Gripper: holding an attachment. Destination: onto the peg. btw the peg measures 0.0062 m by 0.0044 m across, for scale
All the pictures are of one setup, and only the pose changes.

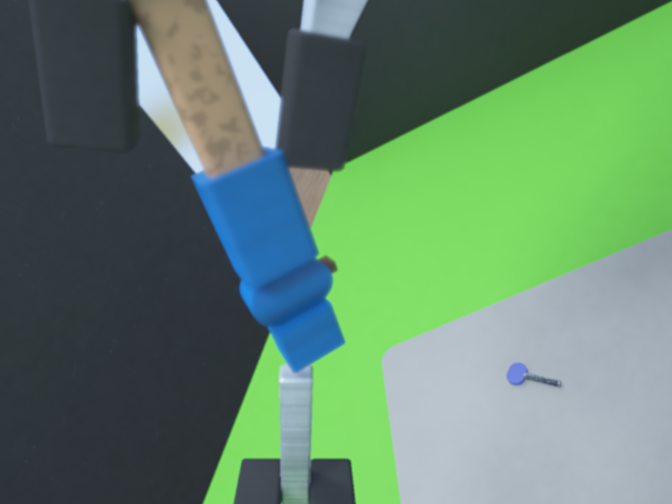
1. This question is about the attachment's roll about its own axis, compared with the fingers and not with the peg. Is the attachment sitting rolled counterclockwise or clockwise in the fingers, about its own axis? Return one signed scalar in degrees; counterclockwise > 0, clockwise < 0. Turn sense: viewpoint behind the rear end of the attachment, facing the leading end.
11
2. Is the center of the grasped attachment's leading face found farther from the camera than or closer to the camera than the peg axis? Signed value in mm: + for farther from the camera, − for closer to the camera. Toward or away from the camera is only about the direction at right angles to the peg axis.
0.1
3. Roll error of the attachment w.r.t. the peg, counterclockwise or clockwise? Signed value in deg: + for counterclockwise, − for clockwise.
25
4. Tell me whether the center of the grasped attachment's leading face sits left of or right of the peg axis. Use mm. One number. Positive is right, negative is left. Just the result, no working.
2.6
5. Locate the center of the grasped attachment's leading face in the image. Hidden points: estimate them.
[311, 346]
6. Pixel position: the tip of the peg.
[296, 371]
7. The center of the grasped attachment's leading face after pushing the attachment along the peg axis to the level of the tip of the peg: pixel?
[310, 371]

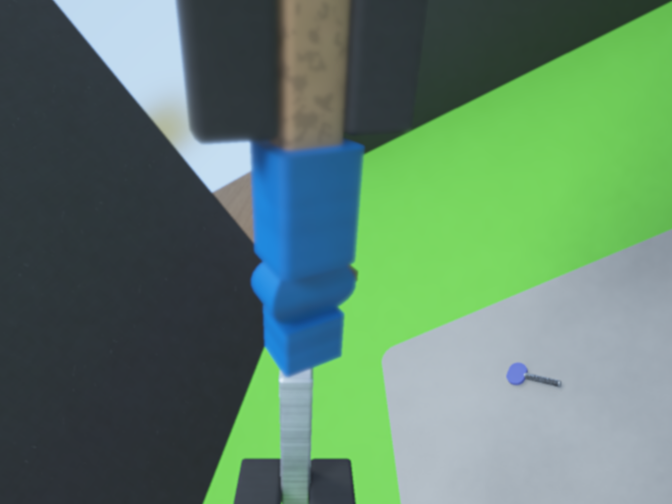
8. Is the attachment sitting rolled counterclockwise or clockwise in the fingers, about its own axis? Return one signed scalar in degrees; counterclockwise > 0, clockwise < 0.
8
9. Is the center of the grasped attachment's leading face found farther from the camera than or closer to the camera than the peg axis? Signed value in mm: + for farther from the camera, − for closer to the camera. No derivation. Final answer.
-3.9
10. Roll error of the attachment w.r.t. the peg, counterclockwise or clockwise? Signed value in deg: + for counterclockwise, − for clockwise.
29
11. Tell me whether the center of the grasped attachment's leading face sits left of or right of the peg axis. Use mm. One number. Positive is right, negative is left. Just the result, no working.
1.1
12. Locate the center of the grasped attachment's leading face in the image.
[302, 351]
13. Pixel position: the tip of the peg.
[296, 371]
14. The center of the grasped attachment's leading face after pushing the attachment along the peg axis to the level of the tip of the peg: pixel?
[302, 387]

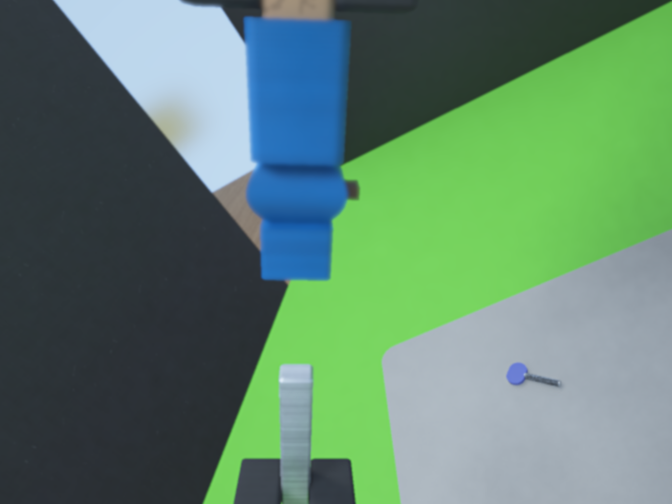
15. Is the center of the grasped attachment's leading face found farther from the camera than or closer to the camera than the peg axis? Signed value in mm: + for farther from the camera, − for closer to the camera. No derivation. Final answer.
0.0
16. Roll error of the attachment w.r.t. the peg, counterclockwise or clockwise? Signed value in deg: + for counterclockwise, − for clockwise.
0
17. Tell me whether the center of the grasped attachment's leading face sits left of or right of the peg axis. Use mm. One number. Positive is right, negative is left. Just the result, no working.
0.0
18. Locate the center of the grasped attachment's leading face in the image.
[297, 266]
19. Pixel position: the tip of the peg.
[296, 371]
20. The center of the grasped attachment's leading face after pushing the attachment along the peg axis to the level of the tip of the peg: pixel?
[296, 371]

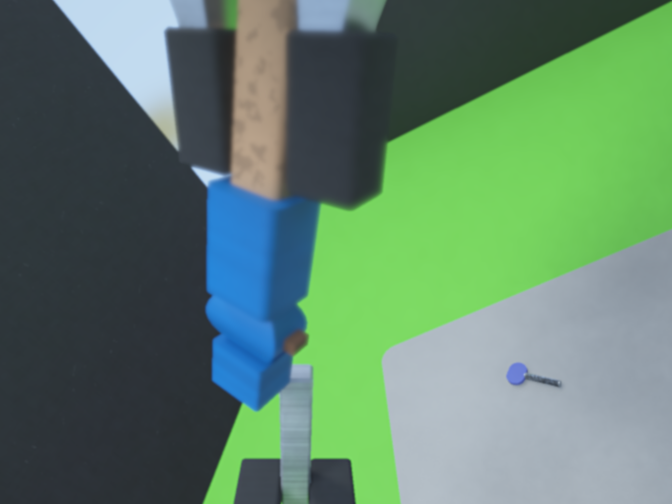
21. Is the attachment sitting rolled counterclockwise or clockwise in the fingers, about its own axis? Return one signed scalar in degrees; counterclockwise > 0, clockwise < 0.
0
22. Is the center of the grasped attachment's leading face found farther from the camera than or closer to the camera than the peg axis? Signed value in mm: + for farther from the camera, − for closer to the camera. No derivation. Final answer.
-4.4
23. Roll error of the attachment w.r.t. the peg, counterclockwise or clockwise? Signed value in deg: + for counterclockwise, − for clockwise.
-36
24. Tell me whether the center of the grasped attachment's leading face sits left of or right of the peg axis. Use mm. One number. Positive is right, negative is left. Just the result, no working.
-7.9
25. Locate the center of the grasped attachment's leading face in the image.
[251, 381]
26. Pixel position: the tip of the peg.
[296, 371]
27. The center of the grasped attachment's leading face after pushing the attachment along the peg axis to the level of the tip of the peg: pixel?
[252, 392]

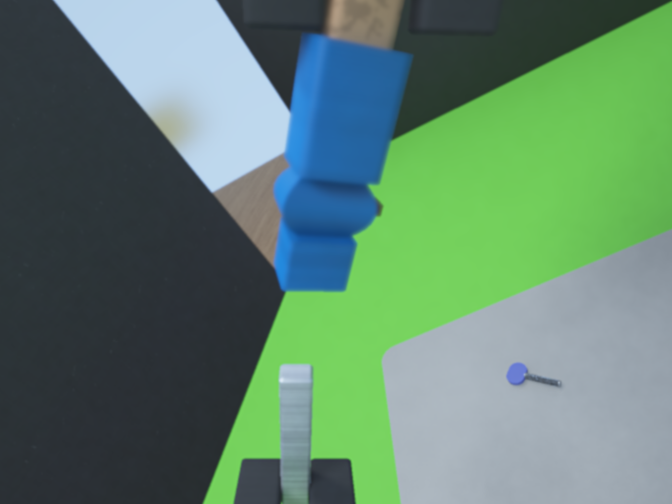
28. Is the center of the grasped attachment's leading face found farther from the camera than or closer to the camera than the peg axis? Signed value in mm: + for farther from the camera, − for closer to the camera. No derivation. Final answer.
-0.1
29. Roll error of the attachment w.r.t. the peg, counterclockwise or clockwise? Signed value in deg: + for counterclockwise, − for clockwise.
14
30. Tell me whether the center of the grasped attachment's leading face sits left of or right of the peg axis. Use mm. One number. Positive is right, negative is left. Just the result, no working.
1.9
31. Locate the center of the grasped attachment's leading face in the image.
[308, 277]
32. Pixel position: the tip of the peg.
[296, 371]
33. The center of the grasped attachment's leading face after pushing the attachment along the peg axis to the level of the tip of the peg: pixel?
[306, 371]

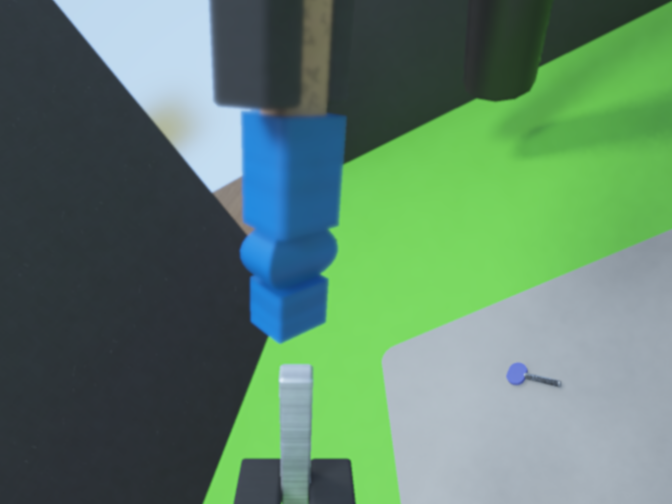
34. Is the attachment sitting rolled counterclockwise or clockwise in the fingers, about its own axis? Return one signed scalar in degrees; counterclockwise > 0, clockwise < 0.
-27
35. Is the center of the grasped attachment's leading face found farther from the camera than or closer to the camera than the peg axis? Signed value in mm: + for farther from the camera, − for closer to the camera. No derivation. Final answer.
0.6
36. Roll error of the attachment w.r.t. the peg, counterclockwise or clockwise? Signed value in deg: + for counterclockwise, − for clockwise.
41
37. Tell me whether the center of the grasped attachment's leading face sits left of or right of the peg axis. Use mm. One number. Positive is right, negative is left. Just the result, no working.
-1.4
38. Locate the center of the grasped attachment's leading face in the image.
[288, 322]
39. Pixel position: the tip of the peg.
[296, 371]
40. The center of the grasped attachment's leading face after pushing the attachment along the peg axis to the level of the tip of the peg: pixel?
[288, 369]

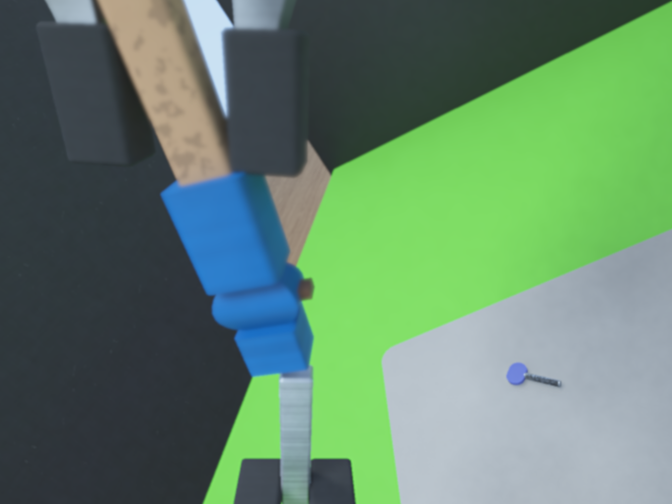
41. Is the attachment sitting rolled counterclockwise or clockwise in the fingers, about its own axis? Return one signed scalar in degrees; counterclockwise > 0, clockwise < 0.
1
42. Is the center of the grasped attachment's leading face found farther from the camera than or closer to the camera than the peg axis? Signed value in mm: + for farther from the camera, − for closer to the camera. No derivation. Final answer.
-0.5
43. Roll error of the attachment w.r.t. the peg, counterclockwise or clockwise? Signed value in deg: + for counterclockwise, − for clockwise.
-7
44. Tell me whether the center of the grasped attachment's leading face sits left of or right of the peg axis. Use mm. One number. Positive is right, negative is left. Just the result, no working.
-2.2
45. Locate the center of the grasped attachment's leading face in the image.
[284, 356]
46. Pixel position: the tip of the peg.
[296, 371]
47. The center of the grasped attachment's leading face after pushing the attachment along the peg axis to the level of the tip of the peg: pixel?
[284, 373]

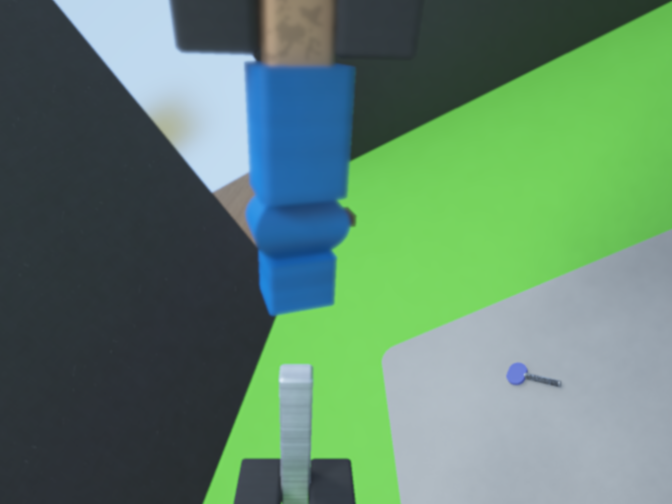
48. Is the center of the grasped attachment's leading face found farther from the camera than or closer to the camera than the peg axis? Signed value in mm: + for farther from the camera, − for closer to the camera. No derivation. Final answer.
-1.2
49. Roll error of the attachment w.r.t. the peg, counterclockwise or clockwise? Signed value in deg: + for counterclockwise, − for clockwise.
17
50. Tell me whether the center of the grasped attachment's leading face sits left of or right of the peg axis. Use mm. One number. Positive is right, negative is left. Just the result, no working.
-0.1
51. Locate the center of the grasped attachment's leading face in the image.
[296, 296]
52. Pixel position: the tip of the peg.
[296, 371]
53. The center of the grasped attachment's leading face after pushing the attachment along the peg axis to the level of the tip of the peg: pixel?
[295, 376]
